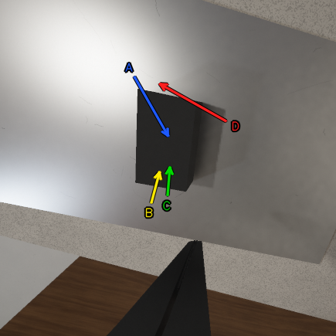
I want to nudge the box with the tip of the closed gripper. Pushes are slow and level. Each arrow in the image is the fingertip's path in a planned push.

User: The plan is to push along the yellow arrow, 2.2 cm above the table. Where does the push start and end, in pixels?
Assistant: From [151, 202] to [159, 172]

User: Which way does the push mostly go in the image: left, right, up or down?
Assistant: up

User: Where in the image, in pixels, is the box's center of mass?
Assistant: [169, 141]

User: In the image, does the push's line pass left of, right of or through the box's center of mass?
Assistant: Through it

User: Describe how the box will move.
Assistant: It slides along with almost no turn.
